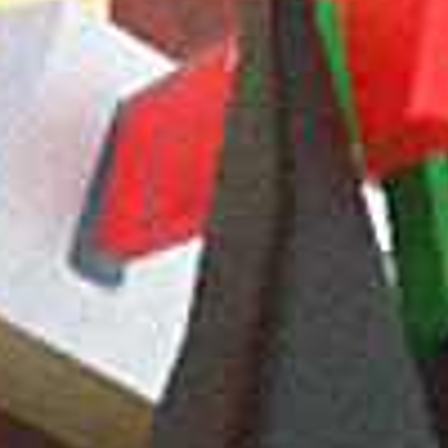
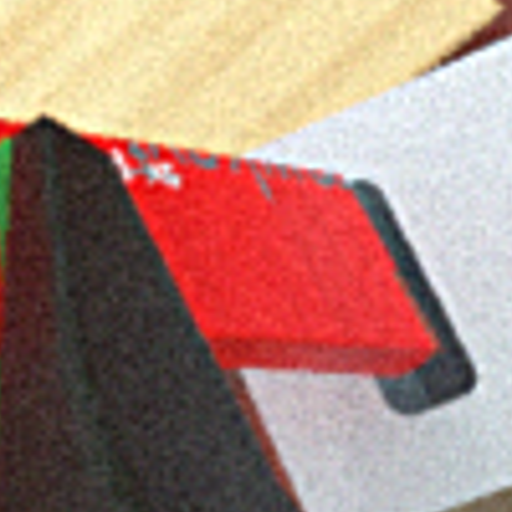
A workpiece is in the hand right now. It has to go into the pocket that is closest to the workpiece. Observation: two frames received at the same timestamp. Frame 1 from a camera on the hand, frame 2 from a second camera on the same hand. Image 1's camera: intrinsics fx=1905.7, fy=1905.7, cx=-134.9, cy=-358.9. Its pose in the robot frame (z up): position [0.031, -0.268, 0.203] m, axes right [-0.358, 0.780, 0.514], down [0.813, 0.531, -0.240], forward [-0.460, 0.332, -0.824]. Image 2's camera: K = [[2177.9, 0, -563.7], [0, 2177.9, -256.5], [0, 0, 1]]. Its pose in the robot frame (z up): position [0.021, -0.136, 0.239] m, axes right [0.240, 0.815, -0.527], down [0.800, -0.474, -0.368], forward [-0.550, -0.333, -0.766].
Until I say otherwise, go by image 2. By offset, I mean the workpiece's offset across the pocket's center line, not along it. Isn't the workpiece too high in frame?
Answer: Yes

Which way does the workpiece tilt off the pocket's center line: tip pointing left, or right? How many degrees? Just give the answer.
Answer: right, 18.8 deg

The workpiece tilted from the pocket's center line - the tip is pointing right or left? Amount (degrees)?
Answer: right, 18.8 deg

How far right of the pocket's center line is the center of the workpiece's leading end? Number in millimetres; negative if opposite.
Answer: -1

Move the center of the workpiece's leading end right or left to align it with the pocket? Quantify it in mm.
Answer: right, 1 mm

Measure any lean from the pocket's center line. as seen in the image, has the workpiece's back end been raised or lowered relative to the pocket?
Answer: it's been lowered.

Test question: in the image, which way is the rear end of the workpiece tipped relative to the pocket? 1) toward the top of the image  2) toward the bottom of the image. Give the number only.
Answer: 2

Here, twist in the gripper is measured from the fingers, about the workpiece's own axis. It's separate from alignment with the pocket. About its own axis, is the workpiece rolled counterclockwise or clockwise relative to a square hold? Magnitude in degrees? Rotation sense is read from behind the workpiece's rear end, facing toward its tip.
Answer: clockwise, 2.7 deg
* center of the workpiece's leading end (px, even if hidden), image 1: [131, 176]
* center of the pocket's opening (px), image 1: [119, 192]
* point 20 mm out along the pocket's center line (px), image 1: [253, 192]
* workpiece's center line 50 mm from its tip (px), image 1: [357, 69]
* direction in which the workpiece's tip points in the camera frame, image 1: [-0.23, 0.42, 0.88]
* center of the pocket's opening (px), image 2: [384, 295]
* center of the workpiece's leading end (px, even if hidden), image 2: [370, 273]
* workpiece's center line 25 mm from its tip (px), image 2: [201, 254]
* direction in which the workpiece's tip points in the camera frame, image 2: [0.77, 0.20, 0.60]
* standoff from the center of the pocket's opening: 1 mm
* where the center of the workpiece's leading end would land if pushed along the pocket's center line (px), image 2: [373, 276]
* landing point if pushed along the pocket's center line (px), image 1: [123, 176]

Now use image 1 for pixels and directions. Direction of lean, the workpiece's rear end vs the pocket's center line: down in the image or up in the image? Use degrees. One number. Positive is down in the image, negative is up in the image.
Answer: -9.0

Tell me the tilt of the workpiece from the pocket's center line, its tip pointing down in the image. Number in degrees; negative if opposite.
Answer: +9.0

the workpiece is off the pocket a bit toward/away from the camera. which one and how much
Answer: away, 1 mm

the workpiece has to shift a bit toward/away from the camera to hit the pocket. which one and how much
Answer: toward, 1 mm
